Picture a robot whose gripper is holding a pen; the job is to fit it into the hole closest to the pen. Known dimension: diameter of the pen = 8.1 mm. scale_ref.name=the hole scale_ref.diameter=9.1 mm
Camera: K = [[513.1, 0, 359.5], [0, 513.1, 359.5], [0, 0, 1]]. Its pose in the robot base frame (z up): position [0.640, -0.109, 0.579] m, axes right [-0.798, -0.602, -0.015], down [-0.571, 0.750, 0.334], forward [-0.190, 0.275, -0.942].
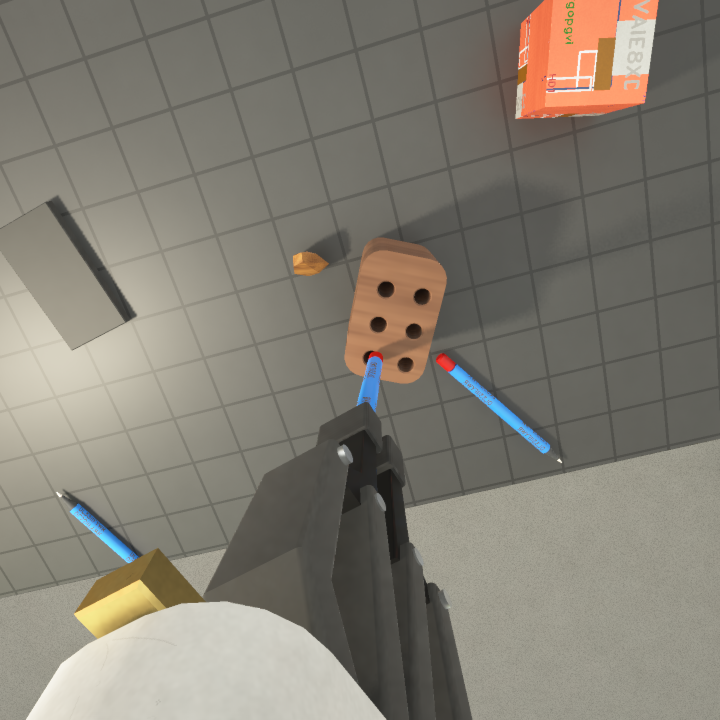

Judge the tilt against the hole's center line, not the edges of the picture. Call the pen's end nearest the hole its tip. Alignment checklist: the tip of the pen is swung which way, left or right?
right
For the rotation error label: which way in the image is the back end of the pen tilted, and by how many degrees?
Left, 4°
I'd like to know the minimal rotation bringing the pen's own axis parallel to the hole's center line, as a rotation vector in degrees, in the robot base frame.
[-1, -6, 0]
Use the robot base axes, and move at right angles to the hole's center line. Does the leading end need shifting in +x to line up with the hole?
Yes
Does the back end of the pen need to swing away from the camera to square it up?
Yes
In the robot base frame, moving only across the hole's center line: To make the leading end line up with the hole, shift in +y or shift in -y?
+y
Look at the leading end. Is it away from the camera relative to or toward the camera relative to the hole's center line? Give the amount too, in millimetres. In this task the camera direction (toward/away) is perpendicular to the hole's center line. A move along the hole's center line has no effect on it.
1.4 mm toward
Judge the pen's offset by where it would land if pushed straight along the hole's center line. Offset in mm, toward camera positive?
1.4 mm
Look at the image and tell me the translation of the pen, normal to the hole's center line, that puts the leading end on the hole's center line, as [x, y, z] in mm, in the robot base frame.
[1.1, 2.7, 0.0]
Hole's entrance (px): (371, 358)
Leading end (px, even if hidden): (376, 357)
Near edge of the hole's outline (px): (371, 351)
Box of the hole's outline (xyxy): [363, 351, 379, 365]
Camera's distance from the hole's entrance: 29.3 cm
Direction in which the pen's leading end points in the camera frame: [0.08, -0.26, 0.96]
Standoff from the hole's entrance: 3.2 mm
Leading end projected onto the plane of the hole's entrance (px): (376, 356)
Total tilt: 6 degrees
